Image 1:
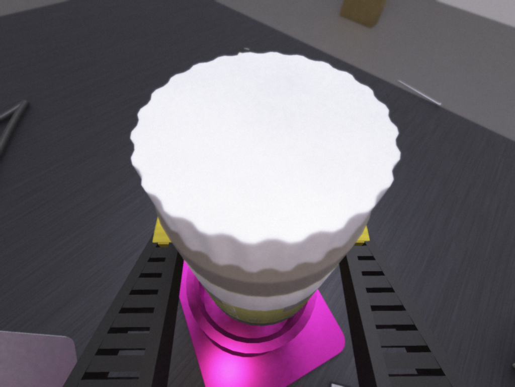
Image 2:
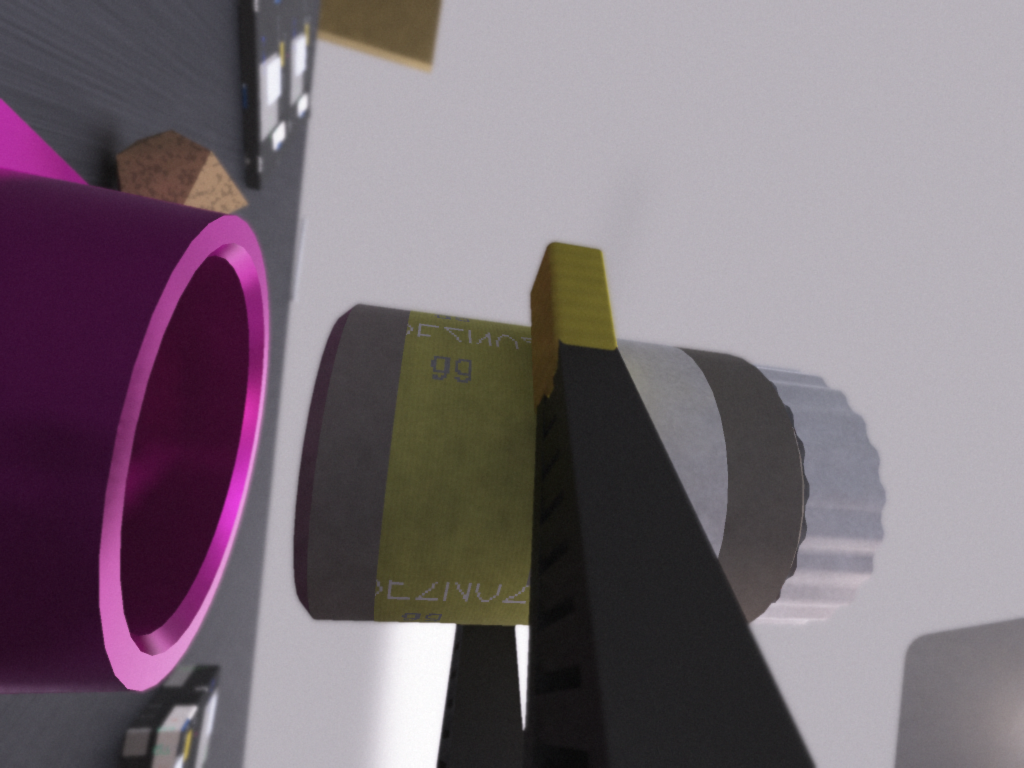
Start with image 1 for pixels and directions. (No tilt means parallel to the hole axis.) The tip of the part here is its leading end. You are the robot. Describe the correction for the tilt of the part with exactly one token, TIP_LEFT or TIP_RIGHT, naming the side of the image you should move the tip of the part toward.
TIP_LEFT
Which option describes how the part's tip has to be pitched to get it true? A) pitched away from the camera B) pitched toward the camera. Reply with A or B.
B
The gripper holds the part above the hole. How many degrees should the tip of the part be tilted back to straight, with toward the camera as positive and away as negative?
+3°
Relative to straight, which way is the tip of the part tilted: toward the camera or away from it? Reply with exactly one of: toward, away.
away
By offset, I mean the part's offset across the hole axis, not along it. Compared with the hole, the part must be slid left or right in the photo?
Left
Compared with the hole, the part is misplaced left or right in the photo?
Right
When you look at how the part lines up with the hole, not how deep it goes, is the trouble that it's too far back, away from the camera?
Yes
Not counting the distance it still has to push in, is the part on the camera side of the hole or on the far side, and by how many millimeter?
On the far side, 0.7 mm.
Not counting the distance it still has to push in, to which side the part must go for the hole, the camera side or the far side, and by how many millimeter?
To the camera side, 0.7 mm.
